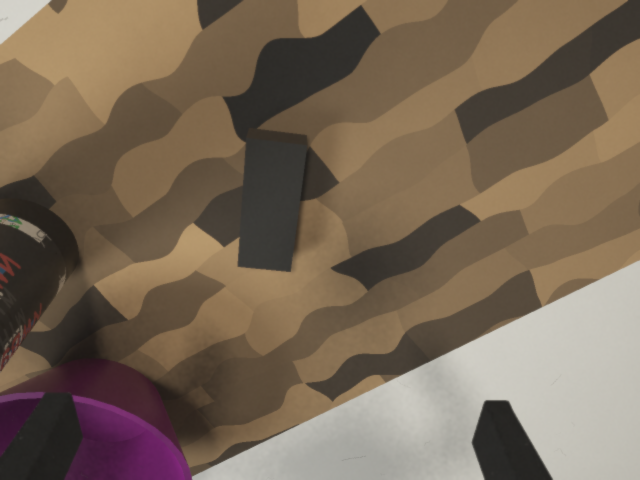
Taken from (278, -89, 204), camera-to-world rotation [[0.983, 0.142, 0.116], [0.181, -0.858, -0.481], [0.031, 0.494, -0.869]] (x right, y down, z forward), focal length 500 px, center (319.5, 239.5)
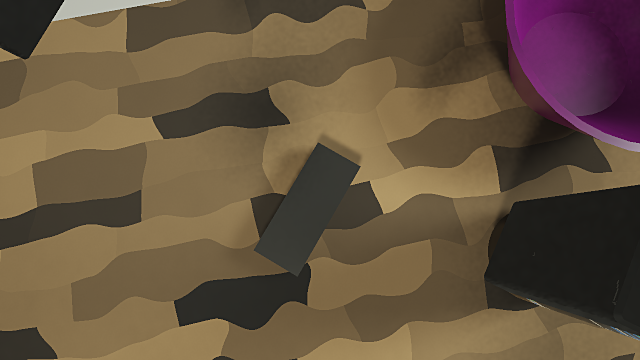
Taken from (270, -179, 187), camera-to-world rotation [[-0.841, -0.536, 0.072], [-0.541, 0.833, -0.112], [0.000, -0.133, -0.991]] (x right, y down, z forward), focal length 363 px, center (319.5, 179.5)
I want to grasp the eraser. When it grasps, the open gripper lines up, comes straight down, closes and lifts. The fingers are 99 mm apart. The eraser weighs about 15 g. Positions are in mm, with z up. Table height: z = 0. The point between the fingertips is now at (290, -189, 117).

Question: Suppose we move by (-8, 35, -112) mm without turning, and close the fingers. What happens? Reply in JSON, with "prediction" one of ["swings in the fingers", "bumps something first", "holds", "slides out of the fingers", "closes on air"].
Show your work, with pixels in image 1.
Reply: Open fingertips: (161, 131) and (404, 143)
Their height above the table: 5 mm
Way in: clear.
The fingers overlap it by 8 mm from their tips.
Width at the pads: 24 mm
Once gripped, the pads press on it head-on.
Weight: about 15 g
Center of mass: (270, 203), 28 mm horizontally from the middle of where it's gripped
The pads can hold that.
Answer: {"prediction": "holds"}

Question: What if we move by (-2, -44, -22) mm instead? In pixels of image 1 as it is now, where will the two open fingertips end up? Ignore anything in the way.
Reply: (105, 454) and (407, 457)

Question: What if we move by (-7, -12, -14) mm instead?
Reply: (75, 401) and (425, 407)

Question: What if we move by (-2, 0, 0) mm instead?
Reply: (70, 414) and (469, 420)

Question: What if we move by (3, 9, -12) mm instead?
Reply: (105, 354) and (484, 362)

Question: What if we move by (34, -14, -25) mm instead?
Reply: (225, 392) and (537, 398)

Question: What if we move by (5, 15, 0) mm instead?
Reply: (99, 373) and (517, 382)

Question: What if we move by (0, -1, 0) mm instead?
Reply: (78, 417) and (476, 423)

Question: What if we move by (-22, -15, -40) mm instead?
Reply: (58, 341) and (363, 348)
